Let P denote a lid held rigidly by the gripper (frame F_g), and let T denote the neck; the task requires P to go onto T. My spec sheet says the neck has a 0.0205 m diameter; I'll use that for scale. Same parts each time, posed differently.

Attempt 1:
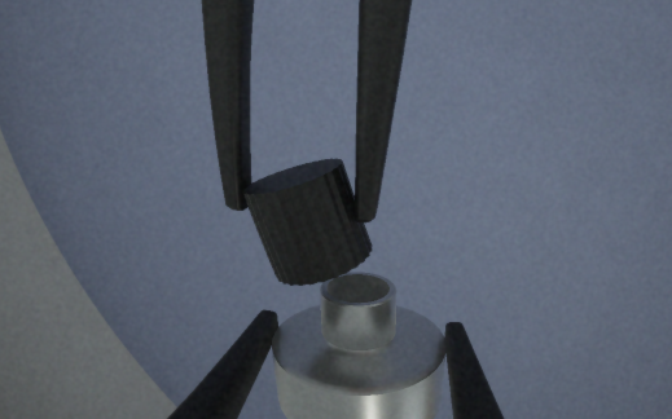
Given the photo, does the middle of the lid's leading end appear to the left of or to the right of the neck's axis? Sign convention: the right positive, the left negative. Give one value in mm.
-8.9
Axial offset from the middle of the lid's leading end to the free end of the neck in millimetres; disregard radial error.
8.9 mm

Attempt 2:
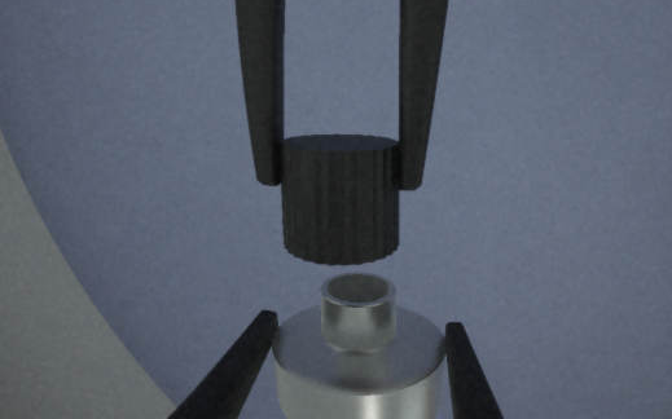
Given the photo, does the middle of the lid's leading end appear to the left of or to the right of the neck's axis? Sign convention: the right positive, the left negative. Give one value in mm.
-4.1
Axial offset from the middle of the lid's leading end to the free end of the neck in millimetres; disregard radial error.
18.9 mm

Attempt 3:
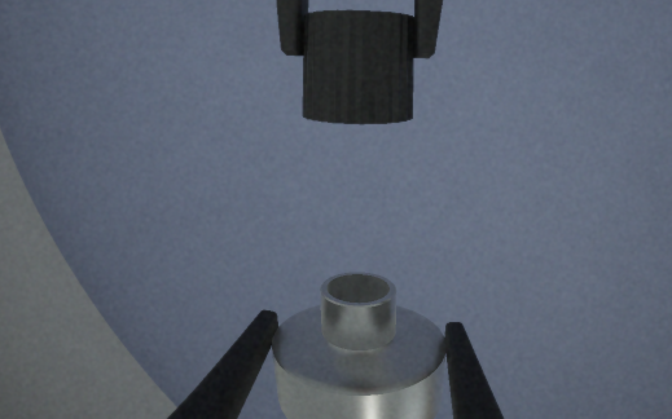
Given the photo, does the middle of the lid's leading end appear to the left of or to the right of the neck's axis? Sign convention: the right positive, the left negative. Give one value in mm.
-0.3
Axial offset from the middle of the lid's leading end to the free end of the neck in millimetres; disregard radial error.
47.8 mm

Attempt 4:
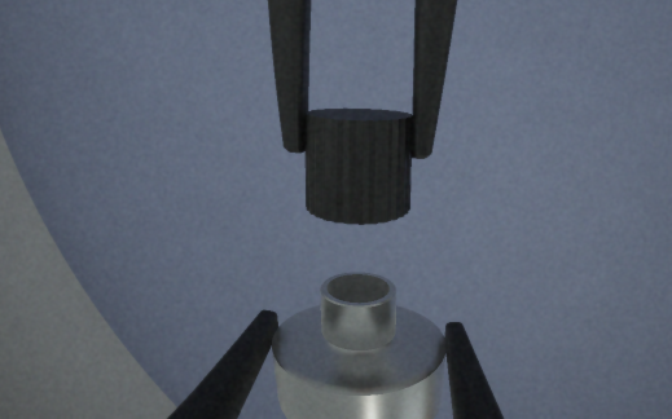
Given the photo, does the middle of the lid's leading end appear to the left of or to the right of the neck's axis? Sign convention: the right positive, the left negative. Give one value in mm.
0.0
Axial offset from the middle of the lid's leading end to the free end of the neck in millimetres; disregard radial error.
23.9 mm
